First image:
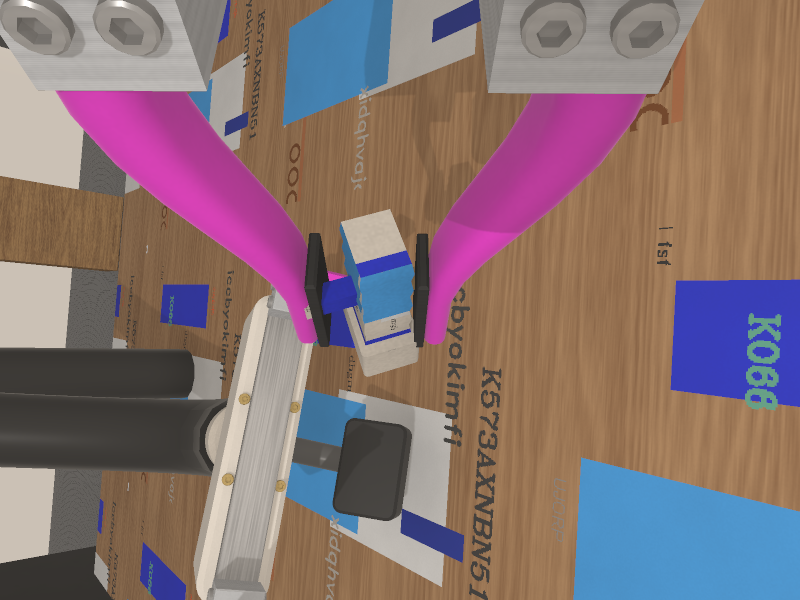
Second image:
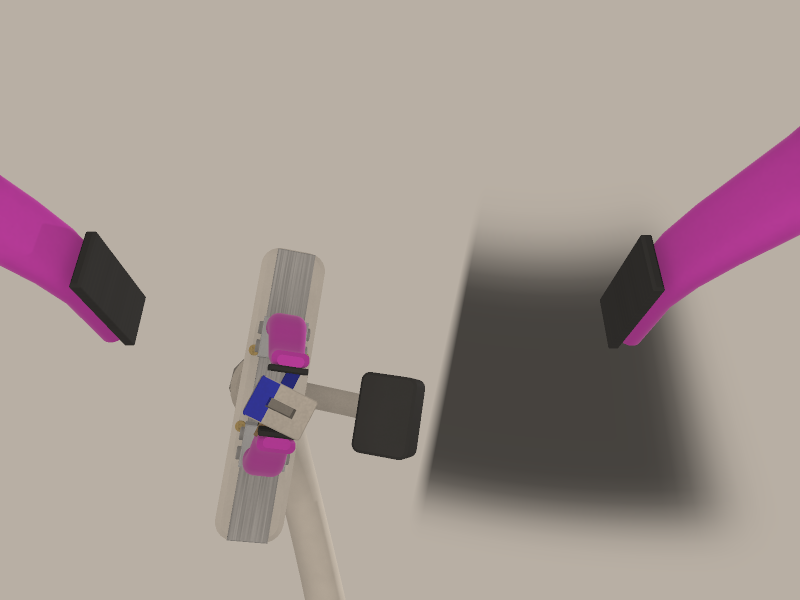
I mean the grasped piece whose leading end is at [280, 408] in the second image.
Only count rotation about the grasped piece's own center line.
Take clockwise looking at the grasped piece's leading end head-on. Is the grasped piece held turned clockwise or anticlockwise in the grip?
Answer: clockwise
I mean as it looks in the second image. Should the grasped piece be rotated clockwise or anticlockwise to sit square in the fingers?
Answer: anticlockwise
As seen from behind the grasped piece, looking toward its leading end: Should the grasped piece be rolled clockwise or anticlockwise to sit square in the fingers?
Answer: clockwise
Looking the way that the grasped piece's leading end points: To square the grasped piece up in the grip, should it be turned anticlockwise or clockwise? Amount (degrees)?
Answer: clockwise, 18 deg
